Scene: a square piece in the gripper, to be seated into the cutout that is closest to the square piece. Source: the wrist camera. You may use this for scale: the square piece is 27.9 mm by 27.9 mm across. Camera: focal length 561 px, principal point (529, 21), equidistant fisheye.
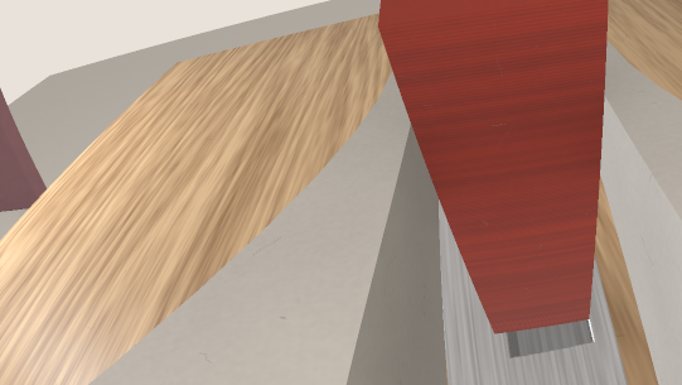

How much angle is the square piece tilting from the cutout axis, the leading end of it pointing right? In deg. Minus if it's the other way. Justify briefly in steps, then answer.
Leading end at (535, 285)
50 mm back along its center line: (522, 206)
If it were straight, that would be at (507, 200)
The difference has a component of 12.5 px right
At about 4.34 px/mm, that's 12.5 / 4.34 = 2.9 mm
Its back end leans asin(2.9 / 50) = 3° that way, so its leading end points left
Answer: -3

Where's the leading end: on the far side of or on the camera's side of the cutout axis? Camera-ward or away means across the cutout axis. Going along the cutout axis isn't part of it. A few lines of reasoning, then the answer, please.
Leading end at (535, 285), cutout at (544, 313)
Gap along the axis ≈ 28.3 mm
Pushed straight in, it lands at (545, 316)
Its miss has a component of 3.5 px towards the camera
Scale that way ≈ 2.59 px/mm
Offset = 3.5 / 2.59 = 1.4 mm
Answer: camera's side

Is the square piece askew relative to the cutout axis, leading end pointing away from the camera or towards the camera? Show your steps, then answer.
If it were straight, the square piece would be seen about 25° from end-on
It's seen about 22° from end-on
Its back end leans 25 - 22 = 3° towards the camera, so its leading end points away from the camera
Answer: away

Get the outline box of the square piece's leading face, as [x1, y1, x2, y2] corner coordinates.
[484, 238, 589, 334]

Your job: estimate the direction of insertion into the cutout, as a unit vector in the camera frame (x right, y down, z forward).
[0.14, 0.76, 0.63]

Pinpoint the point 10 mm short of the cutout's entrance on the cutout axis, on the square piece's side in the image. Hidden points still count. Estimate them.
(541, 302)

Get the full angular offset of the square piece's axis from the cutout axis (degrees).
5°
